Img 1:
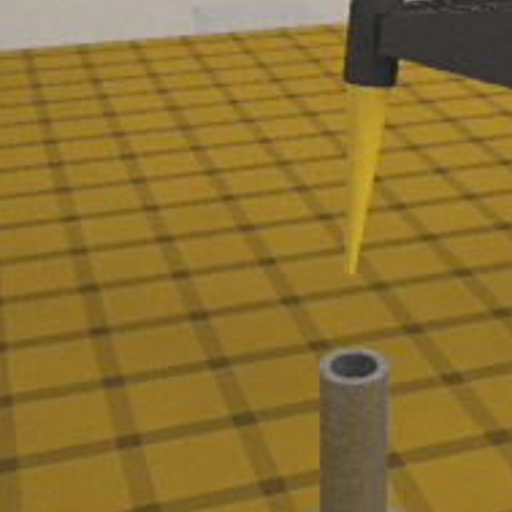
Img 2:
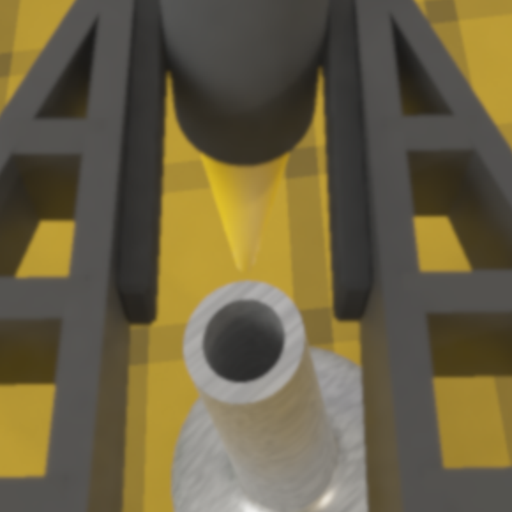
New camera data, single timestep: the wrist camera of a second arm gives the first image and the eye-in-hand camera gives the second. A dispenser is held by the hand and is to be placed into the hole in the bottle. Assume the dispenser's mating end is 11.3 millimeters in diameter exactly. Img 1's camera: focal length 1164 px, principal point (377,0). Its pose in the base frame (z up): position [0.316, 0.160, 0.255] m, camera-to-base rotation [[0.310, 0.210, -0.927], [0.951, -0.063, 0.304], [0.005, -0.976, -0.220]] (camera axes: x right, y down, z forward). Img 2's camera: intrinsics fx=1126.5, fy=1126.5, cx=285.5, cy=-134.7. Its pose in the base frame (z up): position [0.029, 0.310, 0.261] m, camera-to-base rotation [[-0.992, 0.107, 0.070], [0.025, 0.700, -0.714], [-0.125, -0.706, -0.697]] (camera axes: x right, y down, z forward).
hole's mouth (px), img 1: (353,365)
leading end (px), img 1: (350,273)
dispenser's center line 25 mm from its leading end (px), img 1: (359,177)
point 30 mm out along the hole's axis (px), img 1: (354,258)
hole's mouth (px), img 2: (243,340)
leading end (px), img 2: (245,263)
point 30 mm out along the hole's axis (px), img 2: (208,244)
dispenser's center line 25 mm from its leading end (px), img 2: (245,194)
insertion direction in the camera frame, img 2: [0.13, 0.71, 0.70]
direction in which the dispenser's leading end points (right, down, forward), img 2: [-0.03, 0.60, 0.80]
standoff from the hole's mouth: 24.0 mm
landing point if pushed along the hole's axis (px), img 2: (269,338)
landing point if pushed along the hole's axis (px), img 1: (350,358)
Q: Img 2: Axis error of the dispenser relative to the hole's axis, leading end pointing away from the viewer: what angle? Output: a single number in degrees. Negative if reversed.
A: 11
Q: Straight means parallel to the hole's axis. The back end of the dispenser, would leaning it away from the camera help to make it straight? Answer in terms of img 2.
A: Yes
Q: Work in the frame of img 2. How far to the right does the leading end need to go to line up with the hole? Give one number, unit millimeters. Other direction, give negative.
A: -3.6
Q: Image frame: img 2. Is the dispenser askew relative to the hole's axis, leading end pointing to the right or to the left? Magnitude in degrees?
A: left, 5°
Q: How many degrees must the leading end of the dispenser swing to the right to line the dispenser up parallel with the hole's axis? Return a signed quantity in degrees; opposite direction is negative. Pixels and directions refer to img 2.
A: 5
